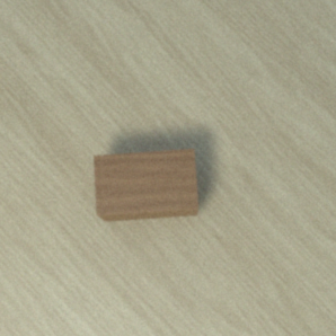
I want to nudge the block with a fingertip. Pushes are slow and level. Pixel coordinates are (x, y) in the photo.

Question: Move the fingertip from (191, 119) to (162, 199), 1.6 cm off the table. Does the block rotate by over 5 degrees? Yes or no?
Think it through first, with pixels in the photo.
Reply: In the photo, it goes mostly down.
The center of mass is at (147, 186).
The push's line passes right of the center of mass.
Pushing down, right of the center of mass, turns it clockwise.
Answer: Yes
